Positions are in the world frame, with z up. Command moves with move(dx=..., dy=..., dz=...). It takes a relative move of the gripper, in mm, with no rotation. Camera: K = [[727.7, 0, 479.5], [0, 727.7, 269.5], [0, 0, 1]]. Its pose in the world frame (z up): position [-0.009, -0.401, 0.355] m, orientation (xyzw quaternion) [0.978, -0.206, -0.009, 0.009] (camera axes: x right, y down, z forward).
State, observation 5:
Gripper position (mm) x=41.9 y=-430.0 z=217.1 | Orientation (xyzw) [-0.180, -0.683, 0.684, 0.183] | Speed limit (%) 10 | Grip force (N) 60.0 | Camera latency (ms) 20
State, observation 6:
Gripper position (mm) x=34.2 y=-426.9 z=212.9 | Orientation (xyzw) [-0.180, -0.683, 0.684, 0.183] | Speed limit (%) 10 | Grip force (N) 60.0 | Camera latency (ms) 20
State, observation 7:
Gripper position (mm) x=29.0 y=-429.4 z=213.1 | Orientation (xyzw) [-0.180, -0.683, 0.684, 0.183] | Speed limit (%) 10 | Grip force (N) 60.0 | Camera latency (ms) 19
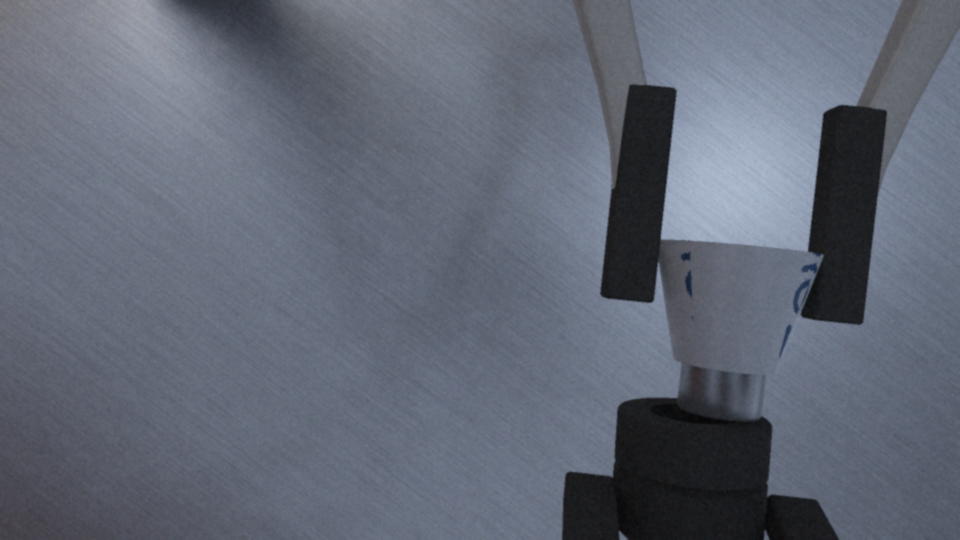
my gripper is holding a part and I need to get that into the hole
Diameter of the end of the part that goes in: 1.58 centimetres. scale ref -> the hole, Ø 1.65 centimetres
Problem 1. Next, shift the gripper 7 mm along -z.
move(dx=0.0, dy=0.0, dz=-7.0)
